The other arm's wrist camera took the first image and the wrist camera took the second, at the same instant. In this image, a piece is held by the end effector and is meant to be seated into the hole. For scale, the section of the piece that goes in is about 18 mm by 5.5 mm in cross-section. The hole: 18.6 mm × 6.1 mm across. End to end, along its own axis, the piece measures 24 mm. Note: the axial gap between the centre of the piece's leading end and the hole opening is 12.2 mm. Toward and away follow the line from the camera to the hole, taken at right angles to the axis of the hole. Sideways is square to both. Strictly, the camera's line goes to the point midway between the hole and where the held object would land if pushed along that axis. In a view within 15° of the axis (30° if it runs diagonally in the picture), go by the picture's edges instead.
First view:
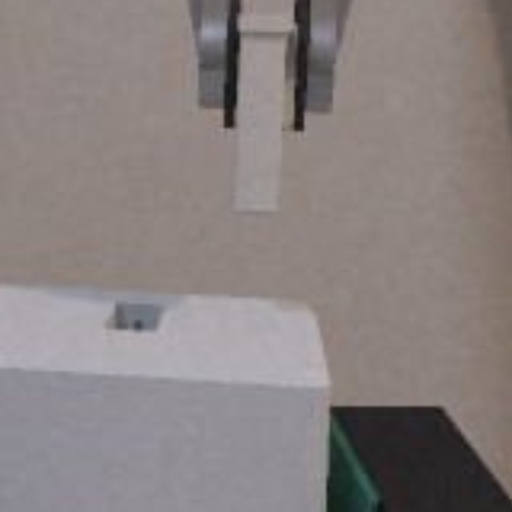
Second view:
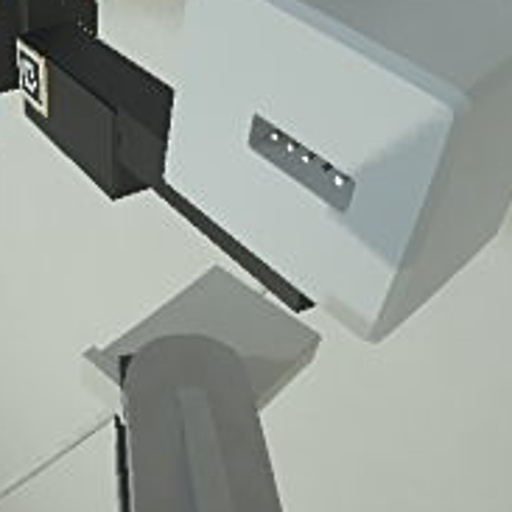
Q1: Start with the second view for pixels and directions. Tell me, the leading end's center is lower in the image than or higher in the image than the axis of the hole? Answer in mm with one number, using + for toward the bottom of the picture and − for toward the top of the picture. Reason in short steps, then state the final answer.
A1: Leading end at (264, 311), hole at (299, 162)
Gap along the axis ≈ 12.2 mm
Pushed straight in, it lands at (323, 269)
Its miss has a component of 102.7 px toward the bottom of the picture
Scale that way ≈ 7.13 px/mm
Offset = 102.7 / 7.13 = 14.4 mm
=> 14.4
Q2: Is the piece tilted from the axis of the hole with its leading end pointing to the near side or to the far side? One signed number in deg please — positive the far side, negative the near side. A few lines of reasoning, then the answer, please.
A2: If it were straight, the piece would be seen about 55° from end-on
It's seen about 53° from end-on
Its tail end leans 55 - 53 = 2° to the near side, so its leading end points to the far side
=> 2
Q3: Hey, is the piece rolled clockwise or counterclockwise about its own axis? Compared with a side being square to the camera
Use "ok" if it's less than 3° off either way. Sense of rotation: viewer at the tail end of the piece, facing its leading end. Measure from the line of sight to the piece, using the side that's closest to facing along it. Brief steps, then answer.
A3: Across its leading end, its midline runs from (213, 275) to (318, 347)
Square to the camera, that would run from (220, 261) to (309, 360)
So it's rolled about 21° counterclockwise
=> counterclockwise
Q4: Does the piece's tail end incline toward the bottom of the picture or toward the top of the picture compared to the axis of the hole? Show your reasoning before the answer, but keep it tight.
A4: Leading end at (264, 311)
10 mm back along its center line: (215, 353)
If it were straight, that would be at (209, 347)
The difference has a component of 8.0 px toward the bottom of the picture
At about 7.74 px/mm, that's 8.0 / 7.74 = 1.0 mm
Its tail end leans asin(1.0 / 10) = 6° that way, so its leading end points toward the top of the picture
=> down
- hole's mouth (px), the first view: (135, 316)
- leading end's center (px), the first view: (254, 214)
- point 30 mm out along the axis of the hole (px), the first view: (143, 69)
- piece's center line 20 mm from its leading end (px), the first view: (262, 55)
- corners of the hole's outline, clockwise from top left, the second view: (253, 111), (356, 181), (345, 216), (247, 146)
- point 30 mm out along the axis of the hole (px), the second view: (127, 259)
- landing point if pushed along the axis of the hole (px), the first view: (250, 311)
